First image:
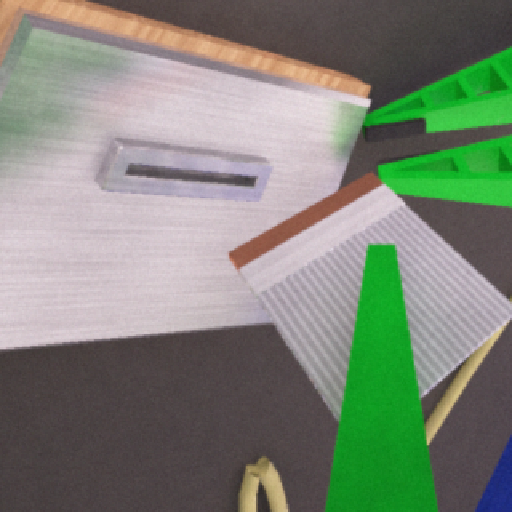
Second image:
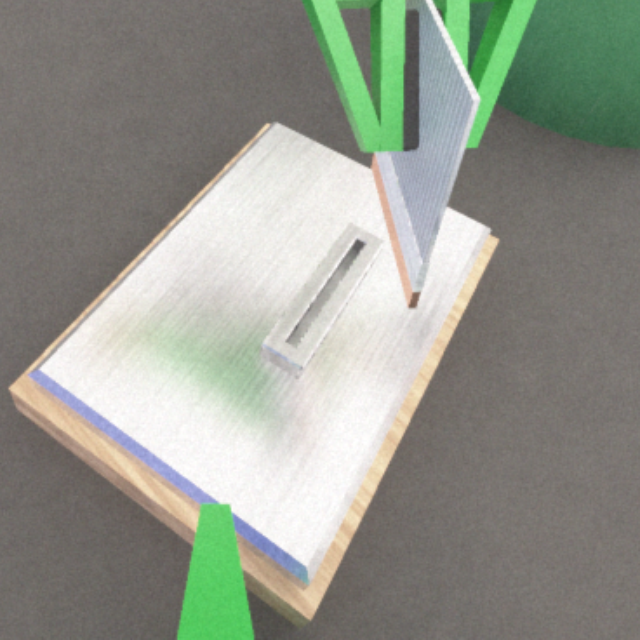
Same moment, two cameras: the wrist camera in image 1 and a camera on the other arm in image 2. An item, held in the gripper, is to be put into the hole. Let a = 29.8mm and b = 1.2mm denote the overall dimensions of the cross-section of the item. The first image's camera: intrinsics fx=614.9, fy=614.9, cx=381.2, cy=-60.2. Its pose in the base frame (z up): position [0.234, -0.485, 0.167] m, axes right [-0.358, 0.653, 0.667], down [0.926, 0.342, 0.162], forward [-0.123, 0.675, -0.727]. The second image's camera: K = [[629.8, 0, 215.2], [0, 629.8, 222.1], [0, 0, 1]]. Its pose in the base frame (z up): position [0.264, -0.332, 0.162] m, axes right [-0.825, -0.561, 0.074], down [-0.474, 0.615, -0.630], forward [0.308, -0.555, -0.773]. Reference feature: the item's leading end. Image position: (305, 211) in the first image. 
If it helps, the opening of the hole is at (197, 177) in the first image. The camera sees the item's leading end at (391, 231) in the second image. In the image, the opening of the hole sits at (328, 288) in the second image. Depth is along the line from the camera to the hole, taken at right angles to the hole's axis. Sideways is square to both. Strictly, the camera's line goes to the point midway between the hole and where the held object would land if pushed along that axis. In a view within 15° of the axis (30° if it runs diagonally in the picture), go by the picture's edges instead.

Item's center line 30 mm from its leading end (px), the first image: (416, 338)
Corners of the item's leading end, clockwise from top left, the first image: (228, 252), (370, 172), (370, 176), (229, 257)
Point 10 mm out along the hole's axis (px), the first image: (220, 199)
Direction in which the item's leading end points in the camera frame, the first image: [-0.62, -0.29, 0.73]
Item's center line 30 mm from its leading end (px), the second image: (429, 69)
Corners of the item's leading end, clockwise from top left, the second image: (371, 168), (378, 168), (415, 307), (407, 308)
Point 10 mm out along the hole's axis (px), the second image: (339, 259)
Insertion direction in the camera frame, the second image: [-0.07, 0.63, 0.77]
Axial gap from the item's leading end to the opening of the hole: 28 mm
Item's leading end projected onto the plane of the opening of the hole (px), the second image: (349, 322)
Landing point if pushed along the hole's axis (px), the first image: (228, 147)

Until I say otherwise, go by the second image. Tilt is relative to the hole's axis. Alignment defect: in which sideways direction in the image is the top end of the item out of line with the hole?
Left

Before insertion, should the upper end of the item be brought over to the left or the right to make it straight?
right

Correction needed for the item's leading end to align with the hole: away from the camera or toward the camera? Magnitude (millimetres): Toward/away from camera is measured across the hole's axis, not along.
Away, 5 mm

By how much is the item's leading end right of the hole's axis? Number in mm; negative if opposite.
6

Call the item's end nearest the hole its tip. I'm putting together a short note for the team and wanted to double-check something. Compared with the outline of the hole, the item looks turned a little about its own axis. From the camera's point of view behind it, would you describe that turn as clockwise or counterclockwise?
Counterclockwise
